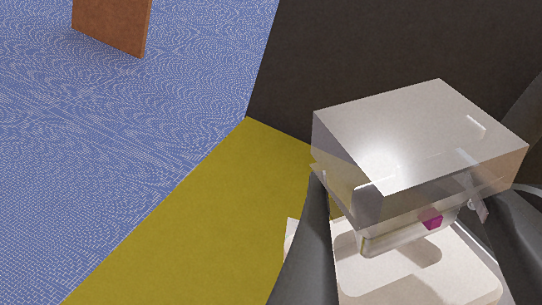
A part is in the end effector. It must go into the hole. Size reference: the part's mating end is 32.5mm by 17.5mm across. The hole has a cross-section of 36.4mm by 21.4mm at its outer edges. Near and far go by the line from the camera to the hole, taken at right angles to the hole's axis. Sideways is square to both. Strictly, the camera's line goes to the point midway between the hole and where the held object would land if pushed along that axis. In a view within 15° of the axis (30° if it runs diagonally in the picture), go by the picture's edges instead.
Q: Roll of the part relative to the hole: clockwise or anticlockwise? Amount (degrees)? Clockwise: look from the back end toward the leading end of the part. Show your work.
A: Across its leading end, its midline runs from (377, 205) to (408, 243)
Matched to the hole, that would run from (377, 205) to (408, 243)
So it's rolled about 0°
Answer: 0°
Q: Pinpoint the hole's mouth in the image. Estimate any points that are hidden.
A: (379, 250)
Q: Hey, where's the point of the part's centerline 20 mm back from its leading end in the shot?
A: (404, 175)
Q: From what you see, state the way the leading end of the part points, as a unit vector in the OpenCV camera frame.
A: [0.00, 0.81, 0.59]
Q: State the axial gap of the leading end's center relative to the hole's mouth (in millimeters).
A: 15.1
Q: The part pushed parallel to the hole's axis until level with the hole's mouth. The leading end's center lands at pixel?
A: (384, 254)
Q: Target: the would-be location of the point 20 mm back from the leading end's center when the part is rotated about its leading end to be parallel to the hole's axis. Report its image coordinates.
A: (404, 176)
